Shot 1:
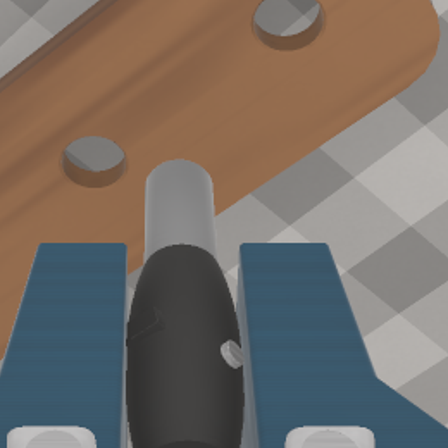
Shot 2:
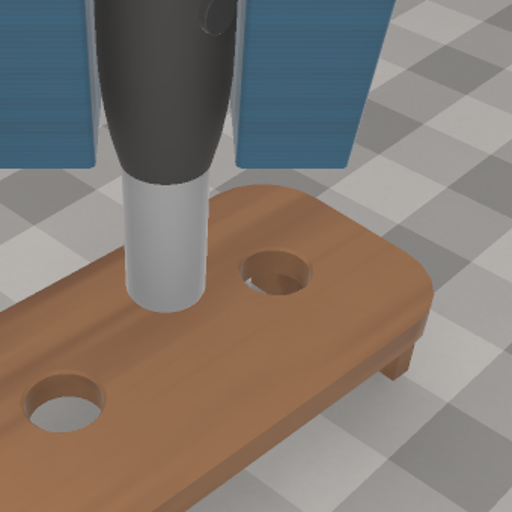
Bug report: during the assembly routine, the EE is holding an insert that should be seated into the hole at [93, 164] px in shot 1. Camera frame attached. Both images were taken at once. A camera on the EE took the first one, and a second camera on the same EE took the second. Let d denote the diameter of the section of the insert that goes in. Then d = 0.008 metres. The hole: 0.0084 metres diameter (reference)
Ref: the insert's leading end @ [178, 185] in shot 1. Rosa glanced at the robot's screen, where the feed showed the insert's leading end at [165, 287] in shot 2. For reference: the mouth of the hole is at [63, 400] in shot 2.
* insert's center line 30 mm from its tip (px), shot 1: [184, 381]
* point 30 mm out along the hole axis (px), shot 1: [80, 335]
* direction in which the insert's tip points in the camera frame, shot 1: [0.00, -0.51, 0.86]
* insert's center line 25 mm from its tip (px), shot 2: [165, 54]
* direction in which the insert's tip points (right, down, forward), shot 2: [0.00, 0.67, 0.74]
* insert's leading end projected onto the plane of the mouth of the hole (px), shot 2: [165, 364]
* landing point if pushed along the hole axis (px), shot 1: [177, 130]

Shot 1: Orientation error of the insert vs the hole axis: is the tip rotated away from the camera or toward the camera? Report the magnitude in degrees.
0°

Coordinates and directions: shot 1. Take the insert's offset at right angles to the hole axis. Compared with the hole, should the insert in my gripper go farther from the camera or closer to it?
It should go farther from the camera.

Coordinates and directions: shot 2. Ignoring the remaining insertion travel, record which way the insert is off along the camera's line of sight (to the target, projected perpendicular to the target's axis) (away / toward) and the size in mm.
Away, 4.5 mm

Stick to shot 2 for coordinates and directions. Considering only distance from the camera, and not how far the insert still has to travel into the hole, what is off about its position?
It is too far from the camera

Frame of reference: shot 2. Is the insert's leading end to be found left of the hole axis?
no
